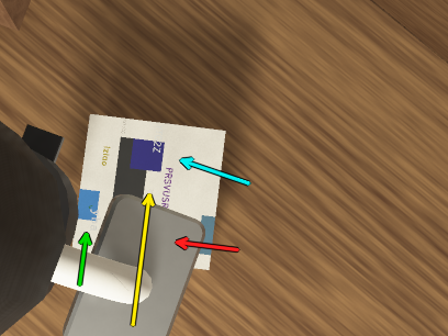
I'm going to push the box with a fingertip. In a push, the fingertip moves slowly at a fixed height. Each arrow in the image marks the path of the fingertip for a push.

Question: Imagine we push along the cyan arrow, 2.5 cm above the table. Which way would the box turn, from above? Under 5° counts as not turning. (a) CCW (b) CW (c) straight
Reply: a
